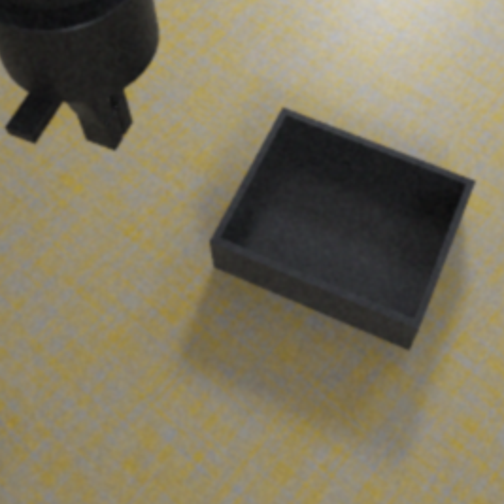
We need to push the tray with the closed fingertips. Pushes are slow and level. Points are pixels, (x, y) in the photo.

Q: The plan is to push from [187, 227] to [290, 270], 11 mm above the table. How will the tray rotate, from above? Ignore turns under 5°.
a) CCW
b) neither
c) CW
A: a
